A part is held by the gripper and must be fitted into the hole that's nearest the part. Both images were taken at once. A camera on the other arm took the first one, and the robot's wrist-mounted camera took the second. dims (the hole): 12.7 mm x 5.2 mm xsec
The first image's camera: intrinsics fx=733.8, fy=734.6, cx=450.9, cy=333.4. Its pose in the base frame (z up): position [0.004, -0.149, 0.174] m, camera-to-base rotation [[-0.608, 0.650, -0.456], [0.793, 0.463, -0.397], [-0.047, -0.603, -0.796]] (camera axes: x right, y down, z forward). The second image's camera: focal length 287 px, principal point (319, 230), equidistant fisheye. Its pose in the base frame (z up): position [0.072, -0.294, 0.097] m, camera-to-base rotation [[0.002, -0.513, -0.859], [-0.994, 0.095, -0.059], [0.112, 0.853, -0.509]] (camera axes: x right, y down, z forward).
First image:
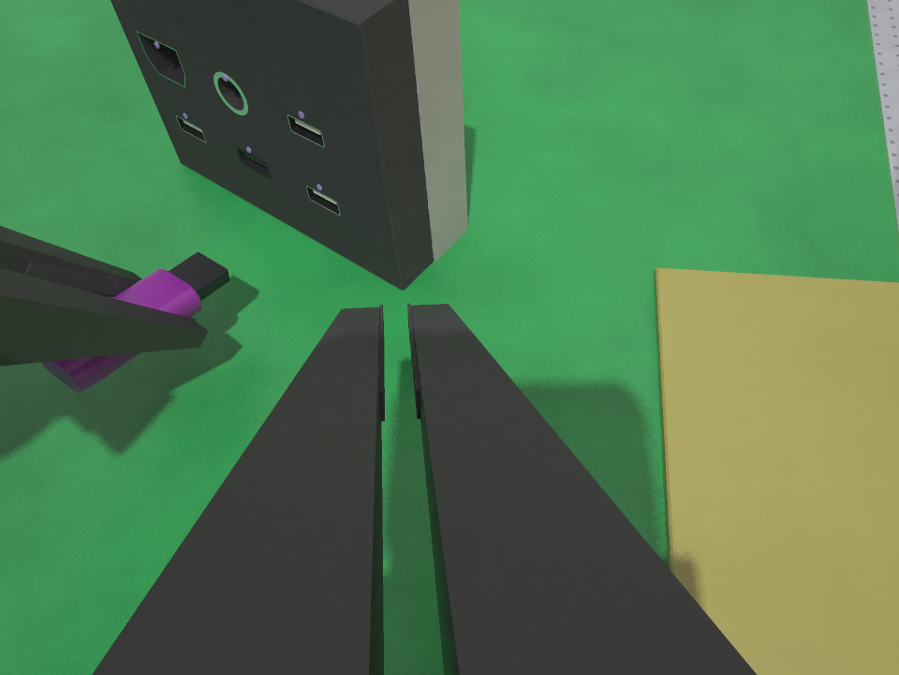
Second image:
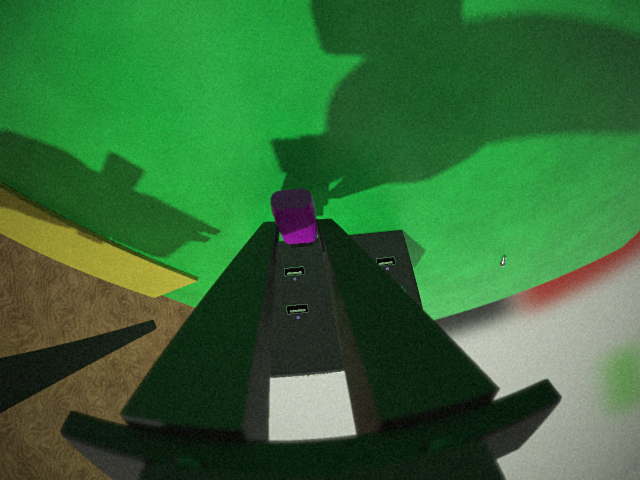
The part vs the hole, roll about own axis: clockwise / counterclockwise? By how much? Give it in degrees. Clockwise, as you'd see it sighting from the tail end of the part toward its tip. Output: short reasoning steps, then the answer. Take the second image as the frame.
Across its tip, its midline runs from (290, 244) to (313, 242)
Matched to the hole, that would run from (290, 244) to (313, 241)
So it's rolled about 2° clockwise
Answer: clockwise, 2 deg
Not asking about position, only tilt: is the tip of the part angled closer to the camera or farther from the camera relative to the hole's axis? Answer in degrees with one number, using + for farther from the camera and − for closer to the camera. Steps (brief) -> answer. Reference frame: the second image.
If it were straight, the part would be seen about 29° from end-on
It's seen about 20° from end-on
Its tail end leans 29 - 20 = 9° closer to the camera, so its tip points farther from the camera
Answer: 9
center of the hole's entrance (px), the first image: (323, 200)
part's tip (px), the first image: (214, 265)
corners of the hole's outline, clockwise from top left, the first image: (306, 186), (337, 202), (340, 215), (309, 198)
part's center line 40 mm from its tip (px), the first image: (92, 348)
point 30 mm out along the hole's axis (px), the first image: (250, 260)
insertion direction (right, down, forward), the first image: [0.61, -0.65, 0.46]
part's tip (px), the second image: (301, 243)
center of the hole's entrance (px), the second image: (294, 271)
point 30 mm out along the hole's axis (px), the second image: (290, 250)
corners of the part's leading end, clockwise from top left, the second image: (290, 240), (312, 238), (313, 246), (290, 248)
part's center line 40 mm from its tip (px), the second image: (293, 210)
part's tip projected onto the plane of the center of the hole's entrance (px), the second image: (304, 270)
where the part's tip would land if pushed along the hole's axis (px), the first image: (306, 191)
